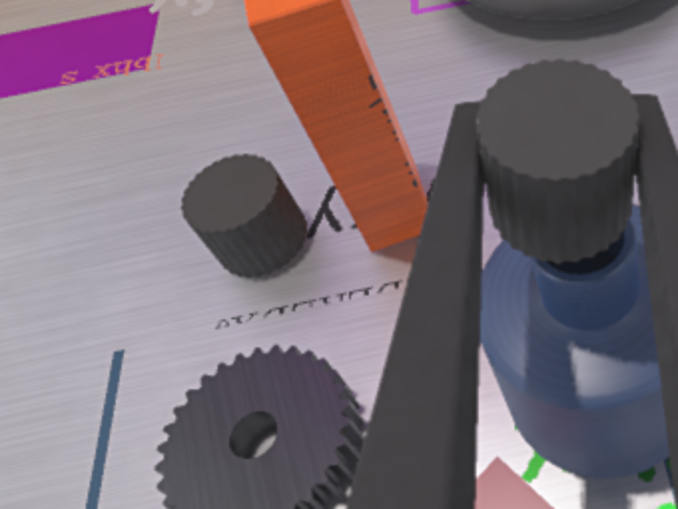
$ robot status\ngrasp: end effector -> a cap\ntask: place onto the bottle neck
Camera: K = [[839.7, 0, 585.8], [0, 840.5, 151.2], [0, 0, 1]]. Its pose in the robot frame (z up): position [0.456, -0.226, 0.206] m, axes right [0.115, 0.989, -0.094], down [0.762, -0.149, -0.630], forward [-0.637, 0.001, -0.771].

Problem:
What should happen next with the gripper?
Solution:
Tilt the cap's upper end 5 deg left, pivoting on its lower end. Shift the cap 2.6 mm right and 1.6 mm towards the camera. Then guide it straight on.
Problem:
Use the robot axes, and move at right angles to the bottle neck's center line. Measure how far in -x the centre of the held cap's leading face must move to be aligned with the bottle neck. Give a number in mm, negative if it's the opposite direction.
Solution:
-1.4
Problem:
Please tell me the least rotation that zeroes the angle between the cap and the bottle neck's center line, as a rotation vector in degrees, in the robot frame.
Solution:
[5, 0, 0]
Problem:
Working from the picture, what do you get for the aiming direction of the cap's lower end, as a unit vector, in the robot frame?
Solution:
[0.00, -0.09, -1.00]
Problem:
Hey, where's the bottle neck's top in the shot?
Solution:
[581, 236]
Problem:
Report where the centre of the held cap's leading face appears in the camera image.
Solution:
[561, 201]
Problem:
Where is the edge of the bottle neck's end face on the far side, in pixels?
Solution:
[573, 195]
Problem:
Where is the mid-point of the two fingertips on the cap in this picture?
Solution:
[556, 107]
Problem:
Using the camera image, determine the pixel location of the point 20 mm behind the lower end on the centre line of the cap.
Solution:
[558, 133]
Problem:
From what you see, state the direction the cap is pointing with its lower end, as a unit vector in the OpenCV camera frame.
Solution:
[0.00, 0.64, 0.77]
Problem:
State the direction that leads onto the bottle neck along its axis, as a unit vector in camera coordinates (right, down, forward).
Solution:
[0.09, 0.63, 0.77]
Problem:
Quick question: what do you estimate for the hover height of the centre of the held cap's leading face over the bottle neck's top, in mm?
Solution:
10.7 mm
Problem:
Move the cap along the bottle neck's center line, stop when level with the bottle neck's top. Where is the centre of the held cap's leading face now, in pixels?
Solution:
[567, 232]
